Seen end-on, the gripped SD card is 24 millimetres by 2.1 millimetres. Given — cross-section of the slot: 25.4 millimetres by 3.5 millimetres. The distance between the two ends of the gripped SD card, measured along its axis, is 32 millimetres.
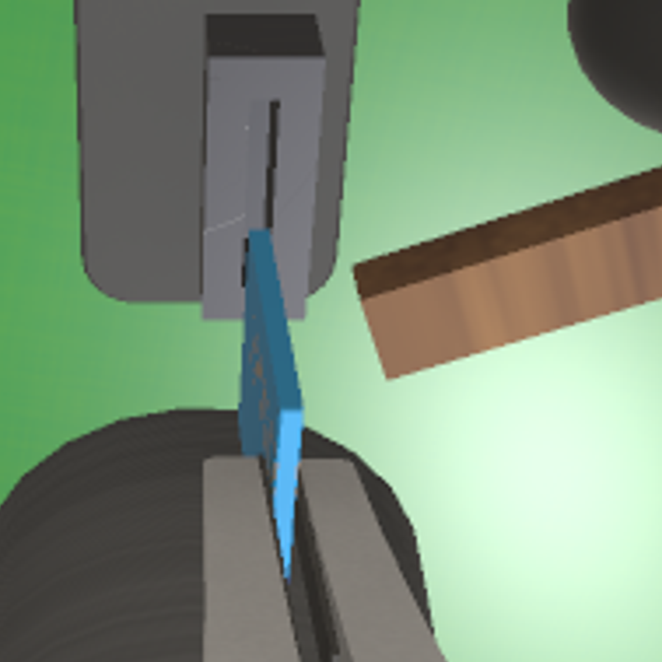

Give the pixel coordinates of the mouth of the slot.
(259, 197)

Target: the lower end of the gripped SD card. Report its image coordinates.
(252, 327)

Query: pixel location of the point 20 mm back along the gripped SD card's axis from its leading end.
(270, 438)

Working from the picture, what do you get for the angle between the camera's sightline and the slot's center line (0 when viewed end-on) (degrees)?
28

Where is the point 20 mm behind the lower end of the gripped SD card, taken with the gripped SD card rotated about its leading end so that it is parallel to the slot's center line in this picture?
(263, 437)

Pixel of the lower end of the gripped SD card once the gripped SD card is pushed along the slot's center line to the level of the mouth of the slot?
(240, 201)

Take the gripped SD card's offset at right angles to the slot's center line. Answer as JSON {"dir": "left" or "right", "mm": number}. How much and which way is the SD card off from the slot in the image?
{"dir": "left", "mm": 2.4}

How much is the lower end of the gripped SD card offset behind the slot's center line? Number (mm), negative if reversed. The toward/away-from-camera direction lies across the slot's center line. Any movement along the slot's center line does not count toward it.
0.2
